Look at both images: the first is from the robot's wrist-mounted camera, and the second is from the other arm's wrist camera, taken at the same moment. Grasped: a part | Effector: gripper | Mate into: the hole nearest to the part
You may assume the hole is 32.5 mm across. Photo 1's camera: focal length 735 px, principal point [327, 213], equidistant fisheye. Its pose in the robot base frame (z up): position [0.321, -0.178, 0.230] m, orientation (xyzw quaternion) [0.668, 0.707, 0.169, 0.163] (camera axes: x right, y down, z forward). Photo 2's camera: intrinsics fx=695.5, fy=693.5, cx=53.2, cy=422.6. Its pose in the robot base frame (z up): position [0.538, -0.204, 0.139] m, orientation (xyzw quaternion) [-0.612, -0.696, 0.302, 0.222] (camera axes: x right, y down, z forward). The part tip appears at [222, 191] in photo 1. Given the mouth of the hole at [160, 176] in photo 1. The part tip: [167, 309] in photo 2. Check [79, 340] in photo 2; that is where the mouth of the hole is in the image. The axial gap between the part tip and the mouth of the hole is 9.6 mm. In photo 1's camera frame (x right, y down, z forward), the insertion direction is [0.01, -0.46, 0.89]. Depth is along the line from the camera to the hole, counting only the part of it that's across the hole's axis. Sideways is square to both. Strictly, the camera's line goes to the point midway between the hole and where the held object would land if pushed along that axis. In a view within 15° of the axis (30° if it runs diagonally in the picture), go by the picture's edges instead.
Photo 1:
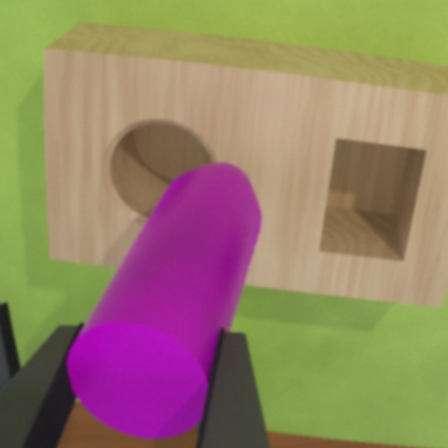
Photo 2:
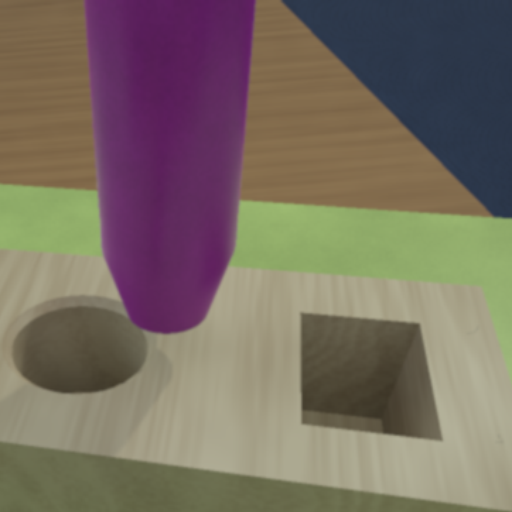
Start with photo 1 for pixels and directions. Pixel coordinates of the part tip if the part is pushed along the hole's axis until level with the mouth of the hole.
[226, 177]
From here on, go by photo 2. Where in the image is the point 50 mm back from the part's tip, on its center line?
[168, 70]
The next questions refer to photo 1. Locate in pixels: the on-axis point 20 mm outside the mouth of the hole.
[145, 206]
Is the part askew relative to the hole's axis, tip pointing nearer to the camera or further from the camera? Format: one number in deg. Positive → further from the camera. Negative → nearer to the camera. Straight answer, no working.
0
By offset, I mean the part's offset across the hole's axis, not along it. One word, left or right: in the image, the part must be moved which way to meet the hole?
left
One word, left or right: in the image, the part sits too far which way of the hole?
right
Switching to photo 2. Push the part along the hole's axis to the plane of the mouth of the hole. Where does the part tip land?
[165, 343]
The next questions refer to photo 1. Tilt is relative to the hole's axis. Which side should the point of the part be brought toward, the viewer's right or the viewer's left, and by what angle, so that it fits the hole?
The viewer's left, 3°
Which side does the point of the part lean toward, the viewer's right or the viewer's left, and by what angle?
The viewer's right, 3°
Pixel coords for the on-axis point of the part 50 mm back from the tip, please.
[181, 282]
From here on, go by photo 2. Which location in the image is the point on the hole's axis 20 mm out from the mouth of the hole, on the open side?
[76, 268]
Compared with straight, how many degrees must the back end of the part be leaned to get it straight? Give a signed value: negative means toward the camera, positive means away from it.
-2°
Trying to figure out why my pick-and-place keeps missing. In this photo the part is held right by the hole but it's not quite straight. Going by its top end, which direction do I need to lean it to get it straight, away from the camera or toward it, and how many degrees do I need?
Toward the camera, 2°
